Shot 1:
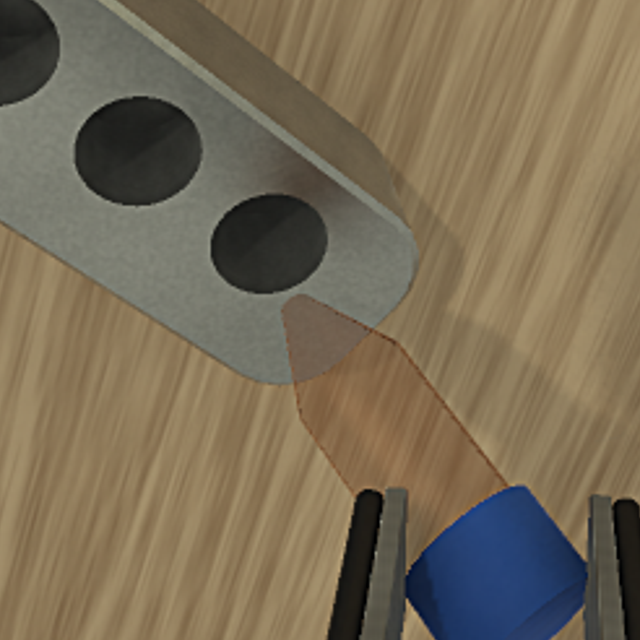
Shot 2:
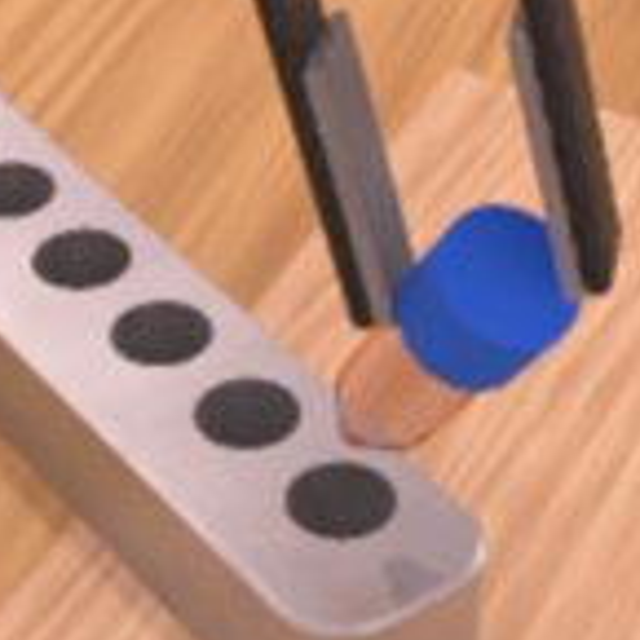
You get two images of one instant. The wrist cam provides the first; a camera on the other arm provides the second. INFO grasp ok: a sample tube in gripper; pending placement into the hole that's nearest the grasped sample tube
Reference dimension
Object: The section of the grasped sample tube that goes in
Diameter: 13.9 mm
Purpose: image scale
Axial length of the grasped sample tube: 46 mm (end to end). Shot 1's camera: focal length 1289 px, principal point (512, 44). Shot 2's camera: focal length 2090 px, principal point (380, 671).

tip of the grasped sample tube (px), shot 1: (293, 303)
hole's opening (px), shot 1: (269, 244)
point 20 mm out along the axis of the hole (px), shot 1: (287, 338)
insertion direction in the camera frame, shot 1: [-0.27, -0.39, 0.88]
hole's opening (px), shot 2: (340, 500)
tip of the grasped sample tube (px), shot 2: (351, 433)
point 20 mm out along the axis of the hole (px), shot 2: (340, 380)
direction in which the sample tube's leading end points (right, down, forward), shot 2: [-0.37, 0.25, 0.89]
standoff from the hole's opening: 12.3 mm
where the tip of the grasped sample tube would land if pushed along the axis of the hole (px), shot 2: (351, 505)
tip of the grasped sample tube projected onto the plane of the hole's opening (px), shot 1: (282, 248)

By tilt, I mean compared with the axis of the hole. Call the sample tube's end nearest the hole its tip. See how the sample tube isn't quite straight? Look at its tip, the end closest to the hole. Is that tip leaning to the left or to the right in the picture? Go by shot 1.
Left

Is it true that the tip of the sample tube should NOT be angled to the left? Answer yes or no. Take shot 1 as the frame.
yes

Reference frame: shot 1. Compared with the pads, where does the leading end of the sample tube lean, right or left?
left

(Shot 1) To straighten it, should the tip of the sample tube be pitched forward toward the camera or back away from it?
The tip should be pitched back away from the camera.

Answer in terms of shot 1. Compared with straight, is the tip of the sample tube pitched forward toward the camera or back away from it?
The tip is pitched forward toward the camera.

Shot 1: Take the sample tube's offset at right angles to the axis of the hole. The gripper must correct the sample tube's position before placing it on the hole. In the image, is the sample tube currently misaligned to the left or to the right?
To the right

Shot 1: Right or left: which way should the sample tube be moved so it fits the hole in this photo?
left
